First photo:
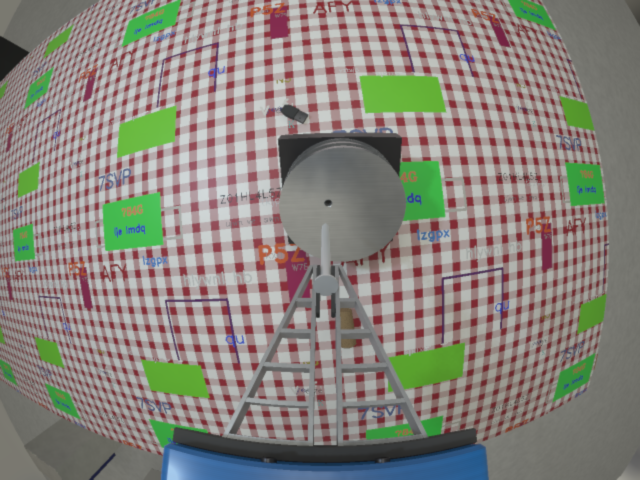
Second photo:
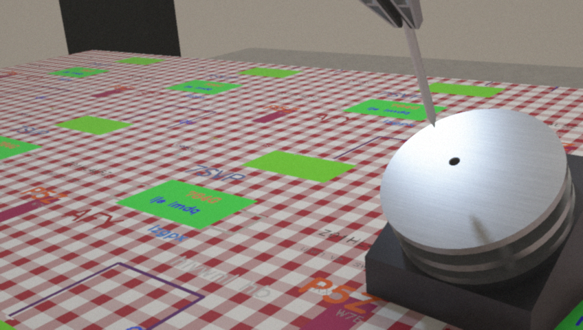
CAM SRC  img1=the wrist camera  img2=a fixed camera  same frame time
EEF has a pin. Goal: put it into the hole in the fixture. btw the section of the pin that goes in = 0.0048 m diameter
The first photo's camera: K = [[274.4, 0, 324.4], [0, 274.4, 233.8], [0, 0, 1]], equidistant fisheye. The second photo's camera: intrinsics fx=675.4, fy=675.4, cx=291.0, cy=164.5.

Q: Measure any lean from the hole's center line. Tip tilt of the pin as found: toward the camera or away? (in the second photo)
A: As found, the tip is tilted 7° toward the camera.
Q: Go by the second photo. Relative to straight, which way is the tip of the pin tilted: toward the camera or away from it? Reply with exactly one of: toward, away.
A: toward
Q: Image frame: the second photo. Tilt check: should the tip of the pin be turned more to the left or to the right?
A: right
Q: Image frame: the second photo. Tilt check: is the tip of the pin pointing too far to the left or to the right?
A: left
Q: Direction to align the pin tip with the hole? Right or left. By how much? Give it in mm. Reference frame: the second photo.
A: 3.0 mm right
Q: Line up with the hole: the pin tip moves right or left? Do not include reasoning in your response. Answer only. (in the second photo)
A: Right
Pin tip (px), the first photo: [325, 223]
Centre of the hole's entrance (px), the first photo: [328, 203]
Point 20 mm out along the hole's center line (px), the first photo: [328, 215]
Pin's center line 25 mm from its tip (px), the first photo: [325, 238]
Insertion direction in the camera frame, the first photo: [-0.01, -0.53, 0.85]
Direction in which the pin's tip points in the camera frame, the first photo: [0.00, -0.38, 0.92]
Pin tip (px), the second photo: [434, 127]
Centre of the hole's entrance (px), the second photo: [454, 161]
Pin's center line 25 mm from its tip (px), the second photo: [424, 87]
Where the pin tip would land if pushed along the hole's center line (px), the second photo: [449, 163]
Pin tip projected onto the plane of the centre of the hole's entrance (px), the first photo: [325, 205]
